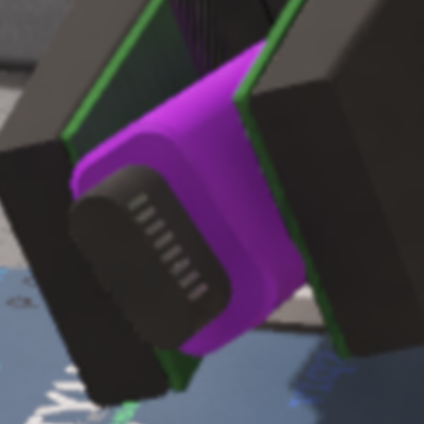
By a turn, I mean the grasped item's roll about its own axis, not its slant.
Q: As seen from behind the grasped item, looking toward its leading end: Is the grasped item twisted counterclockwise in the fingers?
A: no
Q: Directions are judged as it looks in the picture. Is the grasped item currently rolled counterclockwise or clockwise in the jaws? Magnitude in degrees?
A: 19° counterclockwise
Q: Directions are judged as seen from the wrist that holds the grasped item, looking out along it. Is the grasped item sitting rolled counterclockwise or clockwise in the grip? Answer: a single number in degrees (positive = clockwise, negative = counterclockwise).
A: 19
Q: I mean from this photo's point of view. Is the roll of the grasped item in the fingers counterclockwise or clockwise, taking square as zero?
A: counterclockwise
